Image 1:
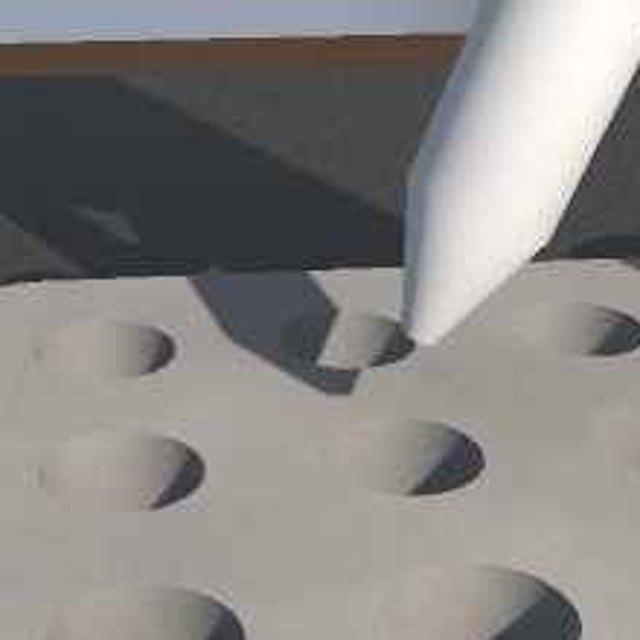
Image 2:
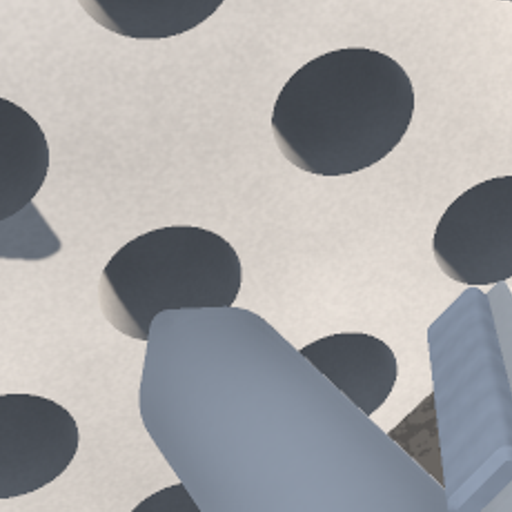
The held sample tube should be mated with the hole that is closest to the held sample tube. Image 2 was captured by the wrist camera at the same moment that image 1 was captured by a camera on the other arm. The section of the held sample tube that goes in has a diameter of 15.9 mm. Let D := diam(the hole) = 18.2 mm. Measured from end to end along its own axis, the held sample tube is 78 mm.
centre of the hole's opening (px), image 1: [403, 454]
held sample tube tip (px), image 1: [418, 337]
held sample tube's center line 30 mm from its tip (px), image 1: [554, 46]
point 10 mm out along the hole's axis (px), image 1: [411, 369]
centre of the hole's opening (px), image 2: [171, 285]
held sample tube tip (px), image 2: [166, 326]
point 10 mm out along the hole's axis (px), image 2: [182, 341]
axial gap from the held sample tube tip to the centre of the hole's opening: 11.7 mm
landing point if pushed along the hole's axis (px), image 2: [154, 261]
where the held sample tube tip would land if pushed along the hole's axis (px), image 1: [407, 435]
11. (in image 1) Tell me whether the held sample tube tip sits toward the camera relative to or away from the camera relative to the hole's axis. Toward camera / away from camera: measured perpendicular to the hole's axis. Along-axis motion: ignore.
away
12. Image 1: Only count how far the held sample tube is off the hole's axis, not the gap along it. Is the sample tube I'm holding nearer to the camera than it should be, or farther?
It's farther than it should be.
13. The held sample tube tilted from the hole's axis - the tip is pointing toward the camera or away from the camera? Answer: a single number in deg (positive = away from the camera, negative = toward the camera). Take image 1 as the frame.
-8
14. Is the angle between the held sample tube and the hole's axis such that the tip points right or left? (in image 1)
left
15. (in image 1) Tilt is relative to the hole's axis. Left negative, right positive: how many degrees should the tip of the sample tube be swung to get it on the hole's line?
19°
